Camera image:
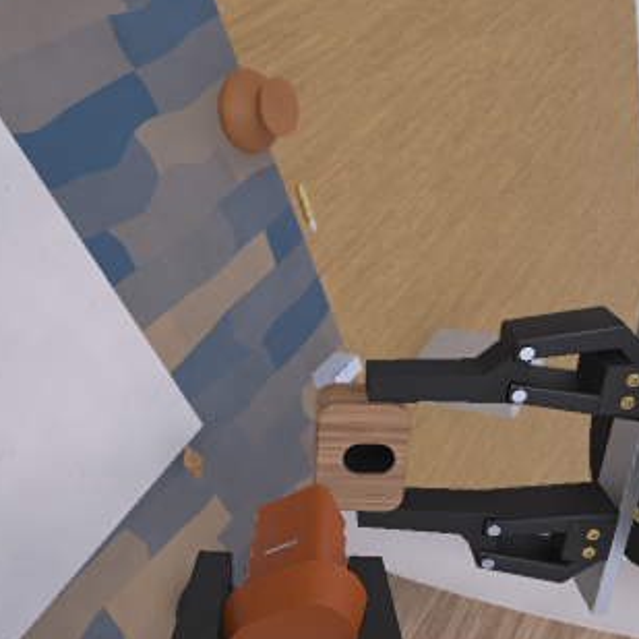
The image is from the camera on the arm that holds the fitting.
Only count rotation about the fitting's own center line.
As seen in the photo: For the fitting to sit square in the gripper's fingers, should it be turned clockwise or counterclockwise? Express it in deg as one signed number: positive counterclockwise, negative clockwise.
-28

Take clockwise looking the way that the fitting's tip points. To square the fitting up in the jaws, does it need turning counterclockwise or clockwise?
clockwise
